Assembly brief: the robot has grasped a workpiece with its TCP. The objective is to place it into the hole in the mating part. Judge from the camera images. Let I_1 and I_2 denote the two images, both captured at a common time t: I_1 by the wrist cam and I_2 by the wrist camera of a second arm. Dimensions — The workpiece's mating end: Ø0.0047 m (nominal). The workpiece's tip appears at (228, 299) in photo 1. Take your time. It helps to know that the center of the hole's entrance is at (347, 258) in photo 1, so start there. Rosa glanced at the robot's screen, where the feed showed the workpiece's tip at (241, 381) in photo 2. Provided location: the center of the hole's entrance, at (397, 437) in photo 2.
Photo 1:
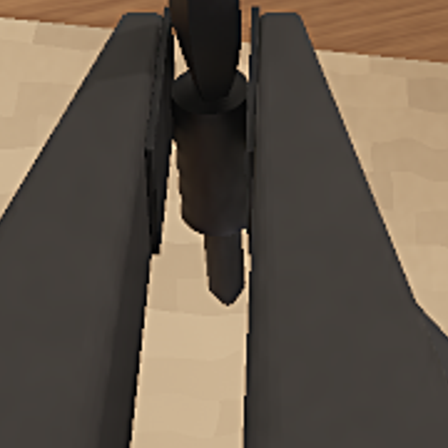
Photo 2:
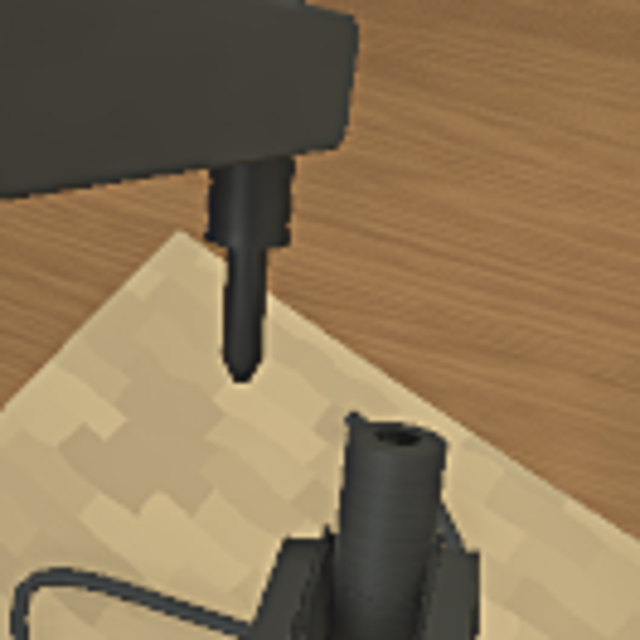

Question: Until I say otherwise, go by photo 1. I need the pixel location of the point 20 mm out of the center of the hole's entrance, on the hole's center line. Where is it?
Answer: (350, 138)

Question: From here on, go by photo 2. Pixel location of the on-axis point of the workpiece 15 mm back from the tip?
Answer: (247, 248)

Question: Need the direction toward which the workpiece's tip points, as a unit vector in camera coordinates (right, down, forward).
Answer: [-0.09, 0.99, 0.09]

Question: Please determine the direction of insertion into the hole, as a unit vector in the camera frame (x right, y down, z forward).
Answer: [-0.15, 0.99, 0.07]

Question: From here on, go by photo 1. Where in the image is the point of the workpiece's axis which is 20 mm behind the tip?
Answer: (218, 181)

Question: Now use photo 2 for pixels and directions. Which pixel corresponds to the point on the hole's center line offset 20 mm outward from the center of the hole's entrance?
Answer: (420, 258)

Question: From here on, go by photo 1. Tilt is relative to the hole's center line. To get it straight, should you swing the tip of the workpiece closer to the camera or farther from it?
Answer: closer

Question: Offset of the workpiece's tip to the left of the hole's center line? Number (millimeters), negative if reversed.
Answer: 15.3

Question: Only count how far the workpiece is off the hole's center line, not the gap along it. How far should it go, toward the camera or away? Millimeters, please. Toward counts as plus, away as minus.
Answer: -10.0 mm

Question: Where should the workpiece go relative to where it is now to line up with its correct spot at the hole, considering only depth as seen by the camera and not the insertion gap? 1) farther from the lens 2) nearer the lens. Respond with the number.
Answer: 1

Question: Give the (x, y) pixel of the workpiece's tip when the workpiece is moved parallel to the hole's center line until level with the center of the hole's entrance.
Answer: (228, 315)

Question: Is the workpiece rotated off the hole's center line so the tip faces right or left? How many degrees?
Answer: 2° right

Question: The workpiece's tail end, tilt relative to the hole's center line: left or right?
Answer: left

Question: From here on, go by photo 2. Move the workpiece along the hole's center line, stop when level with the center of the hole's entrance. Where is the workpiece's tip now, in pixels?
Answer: (239, 404)
